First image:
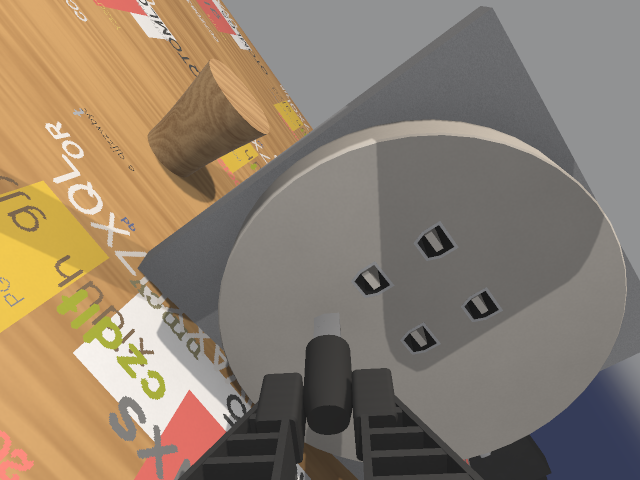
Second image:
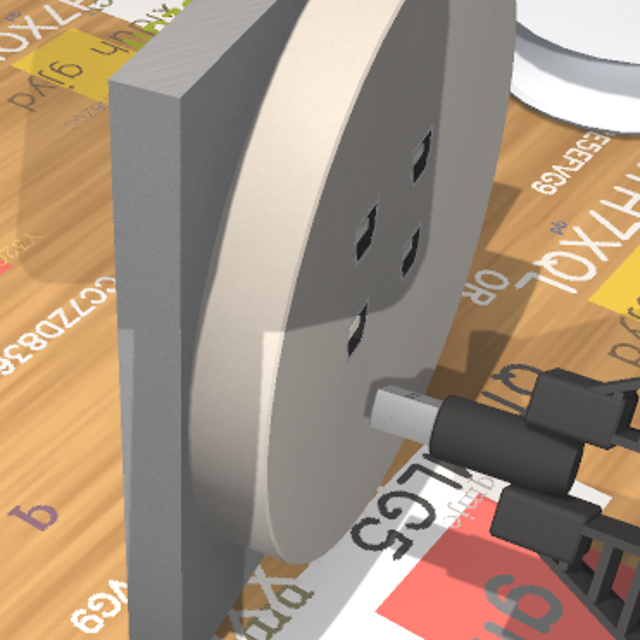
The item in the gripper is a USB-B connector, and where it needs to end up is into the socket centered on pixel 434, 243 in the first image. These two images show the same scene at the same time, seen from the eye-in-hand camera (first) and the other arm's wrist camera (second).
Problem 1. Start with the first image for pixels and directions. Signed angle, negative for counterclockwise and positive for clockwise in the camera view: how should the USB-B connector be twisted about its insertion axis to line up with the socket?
-32°

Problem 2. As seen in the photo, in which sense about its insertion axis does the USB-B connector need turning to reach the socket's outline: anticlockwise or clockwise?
anticlockwise

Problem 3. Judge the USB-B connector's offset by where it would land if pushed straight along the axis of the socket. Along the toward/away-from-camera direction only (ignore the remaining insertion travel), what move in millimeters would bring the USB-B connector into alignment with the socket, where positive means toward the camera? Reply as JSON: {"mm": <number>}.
{"mm": 18.4}

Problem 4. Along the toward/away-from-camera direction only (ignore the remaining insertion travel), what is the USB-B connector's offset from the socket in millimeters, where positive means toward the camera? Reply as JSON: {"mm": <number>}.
{"mm": -18.4}

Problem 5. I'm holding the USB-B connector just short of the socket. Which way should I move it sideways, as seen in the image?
Right.

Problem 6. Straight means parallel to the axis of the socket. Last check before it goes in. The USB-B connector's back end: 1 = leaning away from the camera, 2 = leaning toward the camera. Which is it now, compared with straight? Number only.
2

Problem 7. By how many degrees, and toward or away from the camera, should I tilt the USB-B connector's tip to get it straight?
2 degrees, toward the camera.

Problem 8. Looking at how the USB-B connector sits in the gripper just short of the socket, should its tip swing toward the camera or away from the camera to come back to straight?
Its tip should swing 2° toward the camera.
